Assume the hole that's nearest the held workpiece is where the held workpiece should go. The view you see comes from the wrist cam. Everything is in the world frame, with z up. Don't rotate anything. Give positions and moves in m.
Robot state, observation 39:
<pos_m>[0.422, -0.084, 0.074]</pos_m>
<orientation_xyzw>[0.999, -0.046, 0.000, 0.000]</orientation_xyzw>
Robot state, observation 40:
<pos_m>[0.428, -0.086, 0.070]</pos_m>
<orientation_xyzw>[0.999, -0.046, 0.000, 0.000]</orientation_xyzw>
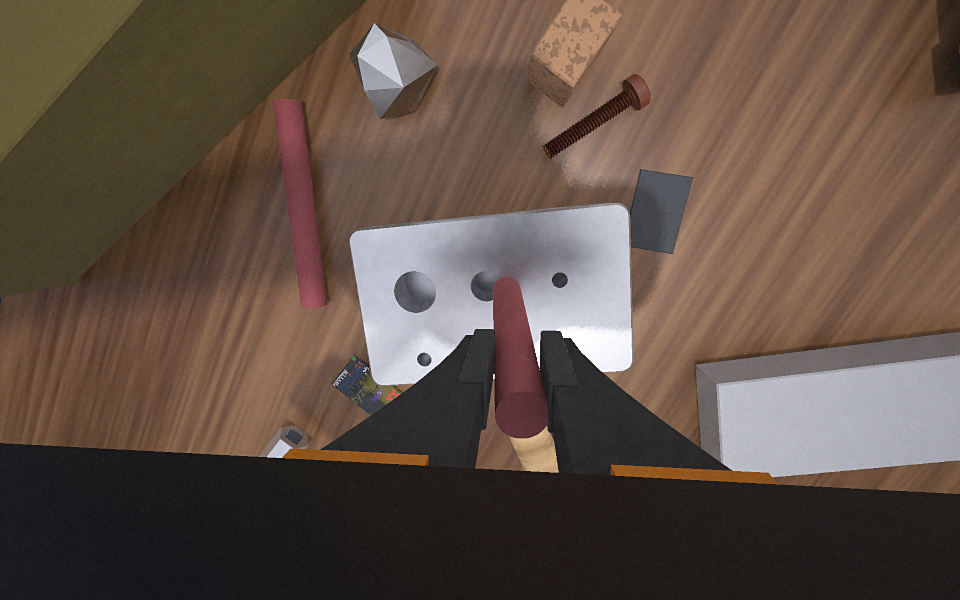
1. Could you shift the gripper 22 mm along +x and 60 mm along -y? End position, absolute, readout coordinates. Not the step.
[0.450, -0.146, 0.070]
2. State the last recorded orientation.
[0.999, -0.046, 0.000, 0.000]
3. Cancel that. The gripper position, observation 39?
[0.422, -0.084, 0.074]
